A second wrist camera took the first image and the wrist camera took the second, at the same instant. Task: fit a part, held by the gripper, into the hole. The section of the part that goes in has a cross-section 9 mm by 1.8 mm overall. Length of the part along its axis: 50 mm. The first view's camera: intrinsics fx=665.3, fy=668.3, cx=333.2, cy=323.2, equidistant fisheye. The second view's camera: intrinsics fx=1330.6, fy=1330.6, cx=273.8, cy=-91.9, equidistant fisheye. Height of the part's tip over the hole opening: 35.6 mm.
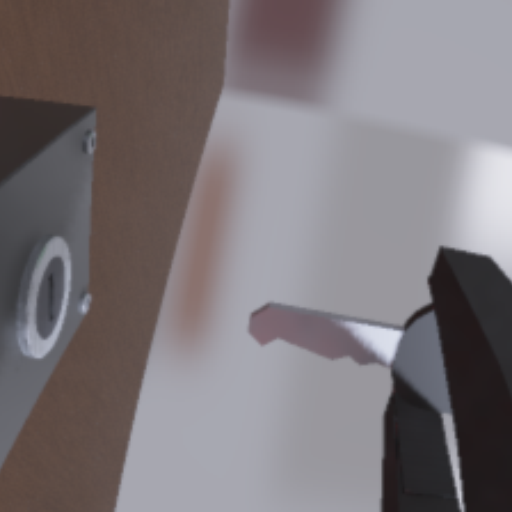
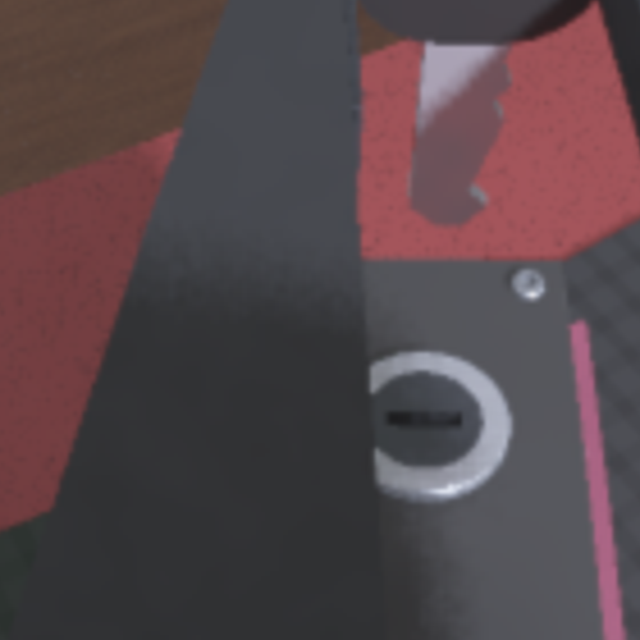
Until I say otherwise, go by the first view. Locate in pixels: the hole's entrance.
(51,297)
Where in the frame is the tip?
(249,322)
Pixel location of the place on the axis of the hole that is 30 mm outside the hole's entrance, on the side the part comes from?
(214,327)
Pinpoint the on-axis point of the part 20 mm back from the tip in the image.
(360,342)
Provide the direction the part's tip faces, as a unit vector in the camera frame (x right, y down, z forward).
[-0.98, -0.18, -0.10]
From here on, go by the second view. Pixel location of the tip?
(448,219)
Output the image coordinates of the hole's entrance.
(424,419)
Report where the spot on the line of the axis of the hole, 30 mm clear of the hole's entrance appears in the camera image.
(447,273)
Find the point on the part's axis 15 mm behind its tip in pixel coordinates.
(461,121)
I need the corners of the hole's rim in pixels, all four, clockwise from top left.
(386,411), (461,411), (462,427), (387,426)
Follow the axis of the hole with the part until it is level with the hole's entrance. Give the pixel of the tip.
(421,399)
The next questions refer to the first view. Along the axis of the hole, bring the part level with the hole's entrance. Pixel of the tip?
(57,287)
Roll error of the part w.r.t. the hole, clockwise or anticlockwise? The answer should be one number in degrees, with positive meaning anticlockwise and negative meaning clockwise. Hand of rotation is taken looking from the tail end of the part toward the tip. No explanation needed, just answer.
3
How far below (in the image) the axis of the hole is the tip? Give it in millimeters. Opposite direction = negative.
-2
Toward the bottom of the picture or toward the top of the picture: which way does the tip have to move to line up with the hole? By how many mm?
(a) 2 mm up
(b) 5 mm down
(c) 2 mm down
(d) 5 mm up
c
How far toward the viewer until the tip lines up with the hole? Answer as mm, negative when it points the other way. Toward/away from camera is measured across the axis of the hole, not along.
2
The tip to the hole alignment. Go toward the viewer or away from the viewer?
Toward
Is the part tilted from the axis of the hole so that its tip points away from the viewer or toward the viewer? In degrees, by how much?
0°
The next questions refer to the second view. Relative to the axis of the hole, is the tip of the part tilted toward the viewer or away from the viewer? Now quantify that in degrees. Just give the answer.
0°
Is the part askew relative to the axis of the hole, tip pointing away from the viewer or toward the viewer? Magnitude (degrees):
0°
